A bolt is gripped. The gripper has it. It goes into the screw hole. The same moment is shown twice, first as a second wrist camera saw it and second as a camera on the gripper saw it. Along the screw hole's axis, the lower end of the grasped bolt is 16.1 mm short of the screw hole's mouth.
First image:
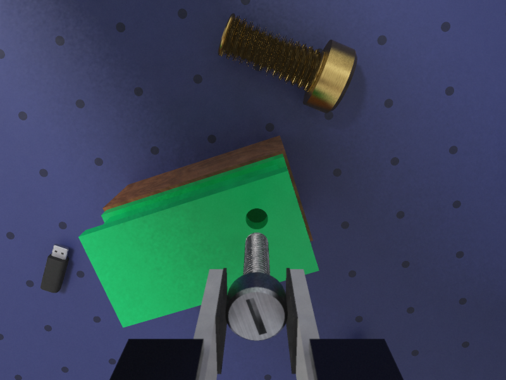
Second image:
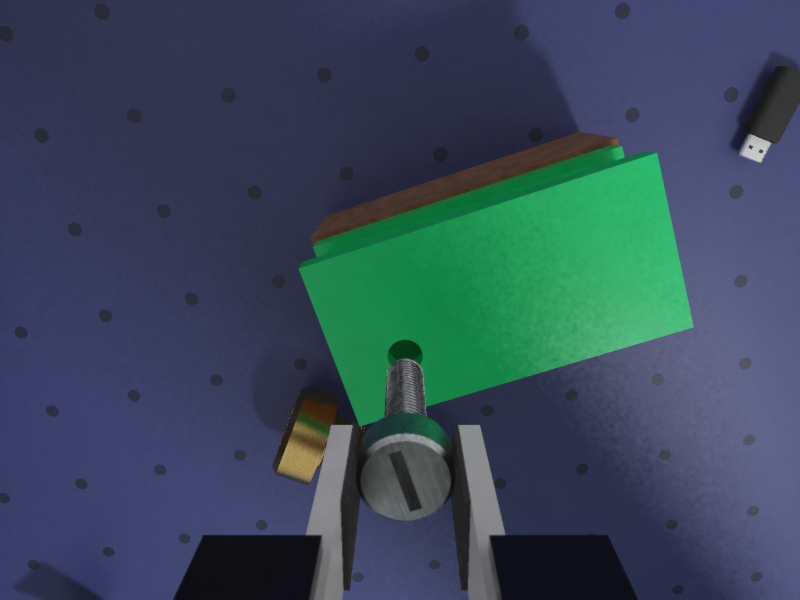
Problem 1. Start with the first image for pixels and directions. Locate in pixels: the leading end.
x=256, y=242
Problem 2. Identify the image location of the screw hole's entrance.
x=256, y=218
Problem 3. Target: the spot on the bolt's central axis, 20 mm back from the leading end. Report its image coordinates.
x=256, y=272
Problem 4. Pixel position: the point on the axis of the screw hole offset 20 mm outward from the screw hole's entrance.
x=256, y=241
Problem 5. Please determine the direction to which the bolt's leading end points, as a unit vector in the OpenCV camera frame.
[0.00, -0.30, 0.95]
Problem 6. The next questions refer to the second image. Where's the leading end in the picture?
x=405, y=374
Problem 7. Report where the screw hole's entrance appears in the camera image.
x=405, y=356
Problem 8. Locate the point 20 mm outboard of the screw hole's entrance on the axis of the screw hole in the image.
x=405, y=392
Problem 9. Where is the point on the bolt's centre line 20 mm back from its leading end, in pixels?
x=405, y=417
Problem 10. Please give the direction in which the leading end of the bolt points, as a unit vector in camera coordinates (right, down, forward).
[0.00, -0.27, 0.96]
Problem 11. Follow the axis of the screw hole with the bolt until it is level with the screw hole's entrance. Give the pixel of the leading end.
x=405, y=347
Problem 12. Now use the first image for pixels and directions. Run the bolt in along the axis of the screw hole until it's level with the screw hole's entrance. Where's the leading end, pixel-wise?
x=256, y=224
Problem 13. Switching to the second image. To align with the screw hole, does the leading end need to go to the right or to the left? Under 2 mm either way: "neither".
neither
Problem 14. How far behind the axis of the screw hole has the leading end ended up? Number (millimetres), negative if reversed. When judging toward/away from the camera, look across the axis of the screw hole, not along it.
-2.3
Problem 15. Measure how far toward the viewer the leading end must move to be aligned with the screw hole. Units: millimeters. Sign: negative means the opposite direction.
-2.3
